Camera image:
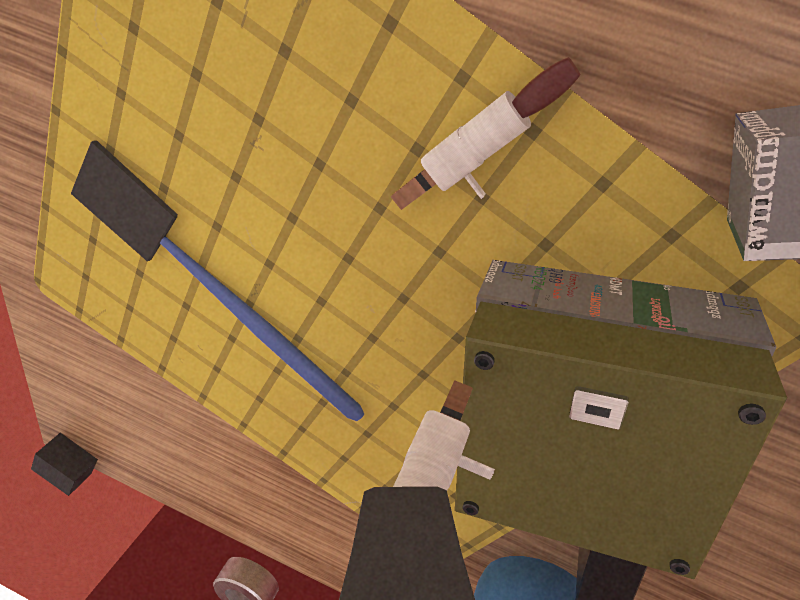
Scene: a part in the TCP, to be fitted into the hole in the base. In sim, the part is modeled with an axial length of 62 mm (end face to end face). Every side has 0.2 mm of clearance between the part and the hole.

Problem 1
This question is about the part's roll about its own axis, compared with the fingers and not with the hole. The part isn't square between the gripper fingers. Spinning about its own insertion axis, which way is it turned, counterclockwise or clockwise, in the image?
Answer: clockwise
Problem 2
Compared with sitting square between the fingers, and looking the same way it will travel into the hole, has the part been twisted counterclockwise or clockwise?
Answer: clockwise
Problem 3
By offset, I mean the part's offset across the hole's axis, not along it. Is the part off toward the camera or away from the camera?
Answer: away from the camera
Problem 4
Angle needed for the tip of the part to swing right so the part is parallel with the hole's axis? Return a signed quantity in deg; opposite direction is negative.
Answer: -1.4
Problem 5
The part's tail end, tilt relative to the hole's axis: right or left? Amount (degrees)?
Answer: left, 1.4 deg
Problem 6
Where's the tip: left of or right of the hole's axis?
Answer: left
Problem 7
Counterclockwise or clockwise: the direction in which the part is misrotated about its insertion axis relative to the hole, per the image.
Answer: clockwise
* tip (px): (462, 387)
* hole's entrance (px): (597, 411)
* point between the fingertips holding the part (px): (405, 511)
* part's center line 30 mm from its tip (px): (427, 471)
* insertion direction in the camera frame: [0.33, -0.51, 0.79]
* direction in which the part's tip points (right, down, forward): [0.35, -0.51, 0.79]
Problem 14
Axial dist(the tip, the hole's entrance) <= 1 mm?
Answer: yes
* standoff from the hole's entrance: 0 mm
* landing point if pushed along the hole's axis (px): (462, 386)
